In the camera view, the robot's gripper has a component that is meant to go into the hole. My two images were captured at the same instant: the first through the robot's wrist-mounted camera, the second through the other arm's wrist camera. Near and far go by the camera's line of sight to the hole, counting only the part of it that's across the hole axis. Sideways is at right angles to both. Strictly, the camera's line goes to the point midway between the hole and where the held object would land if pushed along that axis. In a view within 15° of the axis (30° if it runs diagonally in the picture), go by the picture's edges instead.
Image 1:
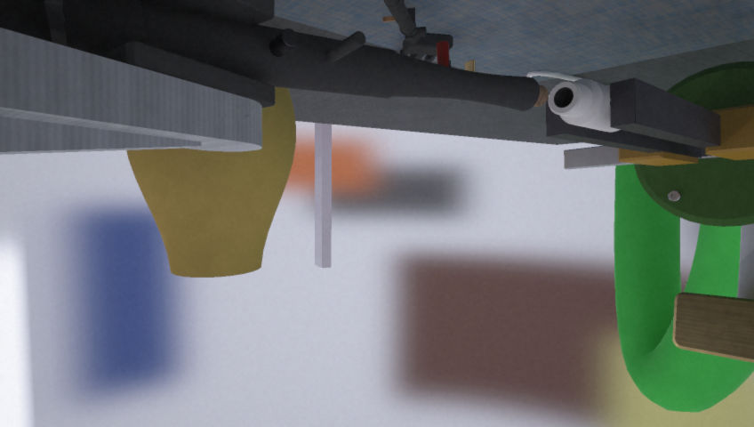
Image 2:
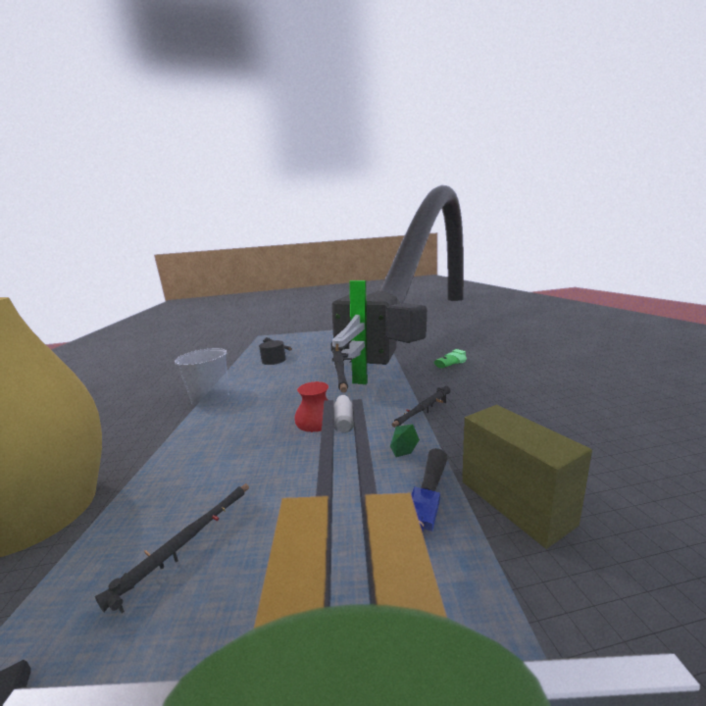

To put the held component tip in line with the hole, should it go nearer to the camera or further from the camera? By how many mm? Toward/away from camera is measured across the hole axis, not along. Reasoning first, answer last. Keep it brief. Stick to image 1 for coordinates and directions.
Image 1: tip at (539, 96), hole at (563, 97)
Image 2: tip at (343, 390), hole at (343, 400)
Let g be the gap along the axis, d the offset away from image 1's camera, and s the offset downward in image 1
s ≈ 1.0 mm
In image 1 it looks 4.5 mm out along the axis: 0.49 g + 0.87 d - 0.01 s = 4.5
In image 2 it looks 6.6 mm out along the axis: 0.45 g - 0.38 d + 0.81 s = 6.6
Solving: g = 11.7 mm, d = -1.4 mm
Final answer: 1.4 mm further

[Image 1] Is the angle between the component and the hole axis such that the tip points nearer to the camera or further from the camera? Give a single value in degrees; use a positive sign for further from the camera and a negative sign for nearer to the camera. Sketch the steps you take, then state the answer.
If it were straight, the component would be seen about 32° from end-on
It's seen about 35° from end-on
Its tail end leans 35 - 32 = 3° further from the camera, so its tip points nearer to the camera
Final answer: -3

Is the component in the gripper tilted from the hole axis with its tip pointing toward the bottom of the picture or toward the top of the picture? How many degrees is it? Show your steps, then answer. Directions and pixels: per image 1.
Tip at (539, 96)
50 mm back along its center line: (327, 65)
If it were straight, that would be at (339, 42)
The difference has a component of 26.0 px toward the bottom of the picture
At about 7.76 px/mm, that's 26.0 / 7.76 = 3.4 mm
Its tail end leans asin(3.4 / 50) = 4° that way, so its tip points toward the top of the picture
Final answer: 4° up
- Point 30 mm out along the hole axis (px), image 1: (481, 74)
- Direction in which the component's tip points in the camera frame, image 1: [0.82, -0.08, 0.57]
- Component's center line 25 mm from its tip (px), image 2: (340, 373)
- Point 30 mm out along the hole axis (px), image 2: (342, 380)
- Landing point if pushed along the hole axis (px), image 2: (344, 398)
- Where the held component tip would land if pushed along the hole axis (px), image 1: (566, 103)

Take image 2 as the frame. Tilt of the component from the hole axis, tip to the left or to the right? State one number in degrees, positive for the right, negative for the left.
4
